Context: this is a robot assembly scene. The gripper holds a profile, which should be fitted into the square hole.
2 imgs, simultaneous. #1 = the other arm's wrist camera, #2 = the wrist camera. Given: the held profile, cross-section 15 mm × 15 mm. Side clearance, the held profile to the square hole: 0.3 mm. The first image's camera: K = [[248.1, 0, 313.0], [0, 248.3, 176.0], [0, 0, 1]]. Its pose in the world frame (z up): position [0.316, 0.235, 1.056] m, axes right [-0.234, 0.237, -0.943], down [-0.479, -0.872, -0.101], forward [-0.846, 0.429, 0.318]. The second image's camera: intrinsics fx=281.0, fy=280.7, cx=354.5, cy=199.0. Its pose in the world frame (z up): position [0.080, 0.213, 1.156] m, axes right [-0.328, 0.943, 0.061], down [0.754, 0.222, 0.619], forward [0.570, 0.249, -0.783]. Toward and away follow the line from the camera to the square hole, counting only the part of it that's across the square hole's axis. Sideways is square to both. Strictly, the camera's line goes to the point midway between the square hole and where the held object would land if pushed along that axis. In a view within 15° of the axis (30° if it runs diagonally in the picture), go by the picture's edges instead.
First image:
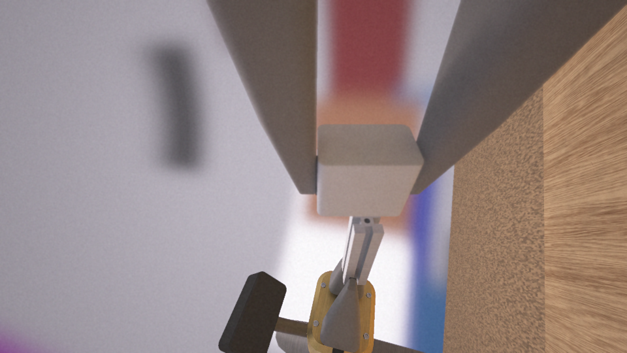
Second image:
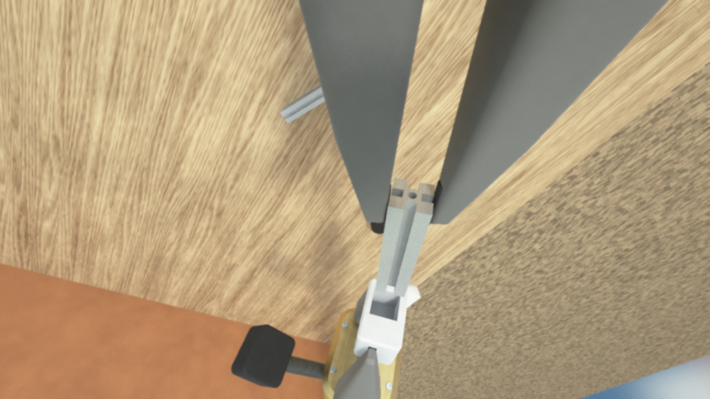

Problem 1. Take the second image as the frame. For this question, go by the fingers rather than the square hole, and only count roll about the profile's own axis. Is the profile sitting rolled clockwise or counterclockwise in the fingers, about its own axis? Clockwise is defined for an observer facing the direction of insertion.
Clockwise

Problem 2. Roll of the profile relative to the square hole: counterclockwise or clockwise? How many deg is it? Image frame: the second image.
0 degrees

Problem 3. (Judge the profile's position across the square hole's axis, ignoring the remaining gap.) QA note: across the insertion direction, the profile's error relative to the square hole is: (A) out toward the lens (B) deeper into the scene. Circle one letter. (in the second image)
B

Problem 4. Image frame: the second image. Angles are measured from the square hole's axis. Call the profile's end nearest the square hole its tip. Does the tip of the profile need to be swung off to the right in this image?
No.

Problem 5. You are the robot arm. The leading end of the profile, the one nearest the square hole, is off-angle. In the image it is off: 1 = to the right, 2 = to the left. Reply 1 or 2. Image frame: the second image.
1

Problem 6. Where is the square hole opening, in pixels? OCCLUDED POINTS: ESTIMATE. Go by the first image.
[364, 196]

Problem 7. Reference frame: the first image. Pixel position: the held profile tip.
[367, 220]

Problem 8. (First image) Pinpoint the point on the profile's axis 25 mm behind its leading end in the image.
[360, 245]

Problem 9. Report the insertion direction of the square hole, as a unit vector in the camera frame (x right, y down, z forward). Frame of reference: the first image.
[0.00, -0.68, -0.74]

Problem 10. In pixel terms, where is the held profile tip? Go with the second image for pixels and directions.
[391, 280]

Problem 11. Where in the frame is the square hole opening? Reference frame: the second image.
[385, 303]

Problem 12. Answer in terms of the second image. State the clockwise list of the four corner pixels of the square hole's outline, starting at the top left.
[374, 287], [401, 294], [397, 321], [369, 313]

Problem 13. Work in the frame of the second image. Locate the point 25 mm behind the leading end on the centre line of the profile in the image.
[398, 254]

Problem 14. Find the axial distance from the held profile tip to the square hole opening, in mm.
20

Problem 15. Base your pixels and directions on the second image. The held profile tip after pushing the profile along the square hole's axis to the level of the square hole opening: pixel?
[386, 296]

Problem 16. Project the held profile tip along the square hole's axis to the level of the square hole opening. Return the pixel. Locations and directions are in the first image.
[373, 197]

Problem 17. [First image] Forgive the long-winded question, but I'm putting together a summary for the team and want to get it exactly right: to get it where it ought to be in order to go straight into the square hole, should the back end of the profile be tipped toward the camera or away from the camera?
Away

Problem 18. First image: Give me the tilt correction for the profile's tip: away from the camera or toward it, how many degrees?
Toward the camera, 2°

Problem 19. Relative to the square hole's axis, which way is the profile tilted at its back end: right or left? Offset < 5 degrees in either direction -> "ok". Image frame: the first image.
ok

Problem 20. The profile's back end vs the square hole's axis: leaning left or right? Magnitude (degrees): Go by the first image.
1 degree right
